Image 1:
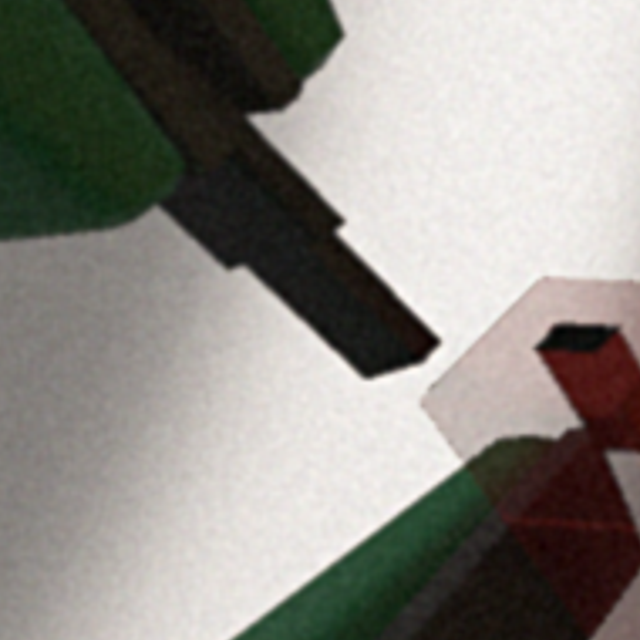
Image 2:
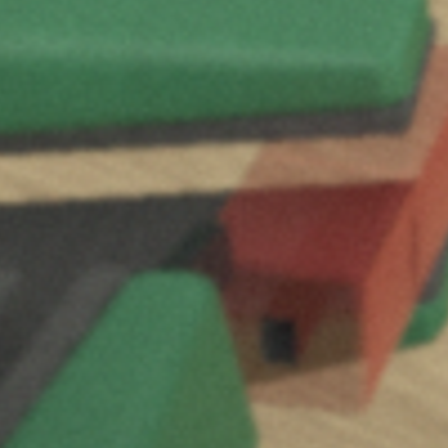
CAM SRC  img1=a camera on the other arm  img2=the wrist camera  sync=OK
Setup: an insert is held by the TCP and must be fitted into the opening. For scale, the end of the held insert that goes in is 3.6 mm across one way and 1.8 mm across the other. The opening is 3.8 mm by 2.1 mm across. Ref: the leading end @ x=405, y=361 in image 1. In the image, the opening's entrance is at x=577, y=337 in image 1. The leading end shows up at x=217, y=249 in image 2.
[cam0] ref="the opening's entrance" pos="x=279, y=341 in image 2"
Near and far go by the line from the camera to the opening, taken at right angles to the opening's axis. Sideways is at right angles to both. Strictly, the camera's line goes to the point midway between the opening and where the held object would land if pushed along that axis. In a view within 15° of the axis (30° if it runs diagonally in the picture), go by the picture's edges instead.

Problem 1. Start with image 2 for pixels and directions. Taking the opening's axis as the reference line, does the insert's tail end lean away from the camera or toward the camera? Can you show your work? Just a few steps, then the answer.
If it were straight, the insert would be seen about 48° from end-on
It's seen about 35° from end-on
Its tail end leans 48 - 35 = 13° toward the camera, so its leading end points away from the camera
=> toward

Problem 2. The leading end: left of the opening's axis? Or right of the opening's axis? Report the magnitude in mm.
left, 5.7 mm

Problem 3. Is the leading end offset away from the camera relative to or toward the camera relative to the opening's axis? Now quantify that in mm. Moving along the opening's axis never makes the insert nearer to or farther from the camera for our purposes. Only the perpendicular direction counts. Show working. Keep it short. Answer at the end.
Image 2: leading end at x=217, y=249, opening at x=279, y=341
Image 1: leading end at x=405, y=361, opening at x=577, y=337
Let g be the gap along the axis, d the offset away from image 2's camera, and s the offset to the right in image 2
s ≈ -5.7 mm
In image 2 it looks -3.4 mm out along the axis: 0.76 g + 0.65 d + 0.02 s = -3.4
In image 1 it looks 2.7 mm out along the axis: 0.83 g - 0.54 d + 0.15 s = 2.7
Solving: g = 0.6 mm, d = -5.7 mm
=> toward, 5.7 mm

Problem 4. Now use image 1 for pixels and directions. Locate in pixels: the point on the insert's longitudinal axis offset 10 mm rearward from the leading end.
x=260, y=219

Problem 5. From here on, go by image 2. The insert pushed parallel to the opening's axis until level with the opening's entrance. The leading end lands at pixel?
x=221, y=242

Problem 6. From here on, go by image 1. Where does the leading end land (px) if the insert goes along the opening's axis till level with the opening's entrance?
x=411, y=369
